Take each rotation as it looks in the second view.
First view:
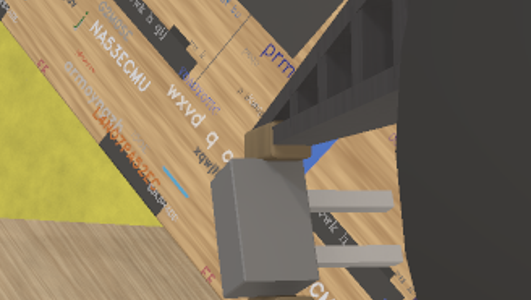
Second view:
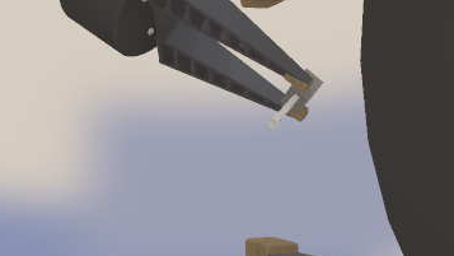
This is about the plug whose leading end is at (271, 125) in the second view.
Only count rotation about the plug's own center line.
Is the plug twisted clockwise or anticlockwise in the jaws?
Clockwise
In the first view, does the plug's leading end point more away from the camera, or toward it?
Away
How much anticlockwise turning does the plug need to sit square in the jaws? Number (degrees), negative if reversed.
15
